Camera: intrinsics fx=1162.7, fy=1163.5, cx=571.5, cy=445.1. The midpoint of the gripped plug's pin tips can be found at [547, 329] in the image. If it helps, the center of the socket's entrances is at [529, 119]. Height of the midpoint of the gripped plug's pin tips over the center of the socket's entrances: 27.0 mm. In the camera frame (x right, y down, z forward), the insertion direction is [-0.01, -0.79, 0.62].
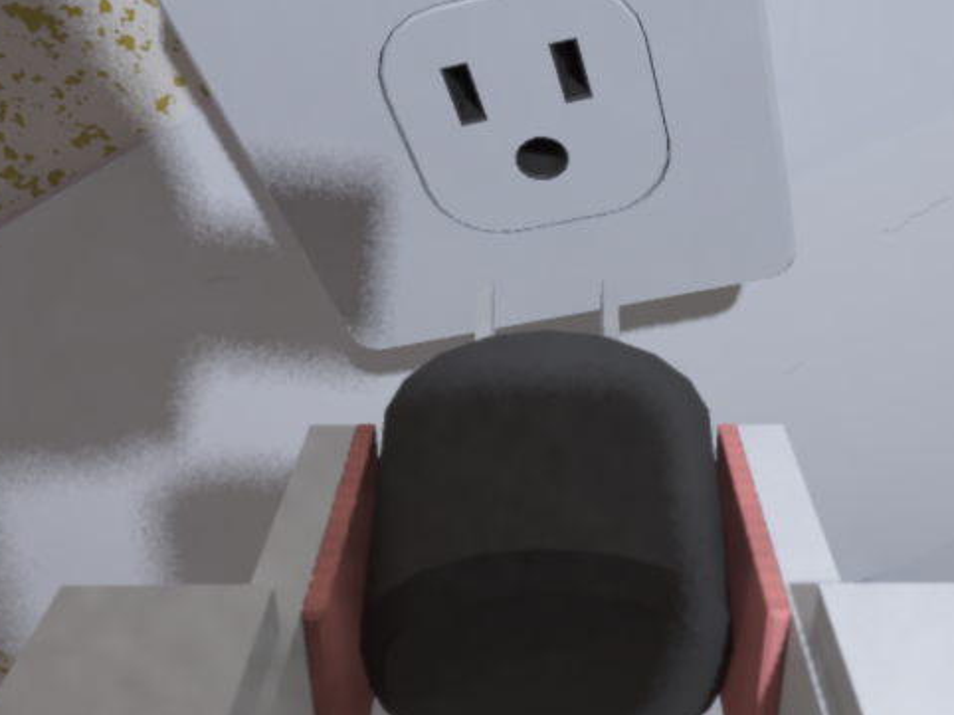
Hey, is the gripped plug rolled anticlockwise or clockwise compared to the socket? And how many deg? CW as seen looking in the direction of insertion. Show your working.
Across its tip, its midline runs from [482, 329] to [612, 329]
Matched to the socket, that would run from [485, 341] to [611, 318]
So it's rolled about 15° clockwise
So: Clockwise, 15 degrees
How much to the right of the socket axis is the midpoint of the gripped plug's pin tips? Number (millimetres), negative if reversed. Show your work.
Tip at [547, 329], socket at [529, 119]
Gap along the axis ≈ 27.0 mm
Pushed straight in, it lands at [547, 170]
Its miss has a component of 18.8 px to the right
Scale that way ≈ 8.31 px/mm
Offset = 18.8 / 8.31 = 2.3 mm
So: +2.3
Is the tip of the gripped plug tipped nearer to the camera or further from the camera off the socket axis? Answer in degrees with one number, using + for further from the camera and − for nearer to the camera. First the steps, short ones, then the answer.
If it were straight, the gripped plug would be seen about 46° from end-on
It's seen about 46° from end-on
Its rear end leans 46 - 46 = 0°
So: 0
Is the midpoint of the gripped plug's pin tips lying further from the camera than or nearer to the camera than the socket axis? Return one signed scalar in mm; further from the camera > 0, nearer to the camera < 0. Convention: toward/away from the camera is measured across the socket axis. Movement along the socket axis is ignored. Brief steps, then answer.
Tip at [547, 329], socket at [529, 119]
Gap along the axis ≈ 27.0 mm
Pushed straight in, it lands at [547, 170]
Its miss has a component of 50.6 px further from the camera
Scale that way ≈ 6.82 px/mm
Offset = 50.6 / 6.82 = 7.4 mm
So: +7.4
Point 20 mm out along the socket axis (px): [527, 234]
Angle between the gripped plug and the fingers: 22 degrees
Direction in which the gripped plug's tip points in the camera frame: [-0.01, -0.79, 0.62]
